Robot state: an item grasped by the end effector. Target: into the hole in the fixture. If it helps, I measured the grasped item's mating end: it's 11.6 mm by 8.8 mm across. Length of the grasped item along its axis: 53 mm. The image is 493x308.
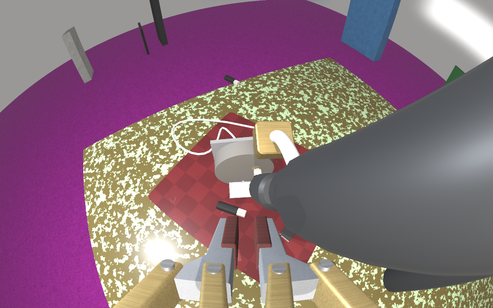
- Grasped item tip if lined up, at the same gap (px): (256, 169)
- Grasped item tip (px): (257, 170)
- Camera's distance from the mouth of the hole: 33.7 cm
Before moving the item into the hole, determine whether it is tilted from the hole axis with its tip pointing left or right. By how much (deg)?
Hard to tell from this view: probably between 28 deg left and 11 deg right. A closer look or another angle would help.
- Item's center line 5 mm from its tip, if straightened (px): (257, 172)
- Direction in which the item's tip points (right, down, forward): [-0.06, -0.71, 0.71]
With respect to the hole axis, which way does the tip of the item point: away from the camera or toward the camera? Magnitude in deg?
Can't tell exactly from this view: probably between 1 deg away and 40 deg away. A closer look or another angle would help.
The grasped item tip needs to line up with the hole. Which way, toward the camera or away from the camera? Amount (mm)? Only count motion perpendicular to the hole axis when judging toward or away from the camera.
Hard to tell from this view: probably between 13.0 mm toward and 1.0 mm away. A closer look or another angle would help.
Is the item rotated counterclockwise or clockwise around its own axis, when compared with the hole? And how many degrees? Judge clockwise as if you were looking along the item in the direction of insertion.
Can't tell exactly from this view: probably between 23 deg clockwise and 43 deg counterclockwise. I'd look again from closer, or from another side.
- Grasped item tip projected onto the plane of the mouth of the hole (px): (256, 168)
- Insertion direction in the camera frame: [-0.11, -0.81, 0.57]
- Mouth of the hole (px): (256, 167)
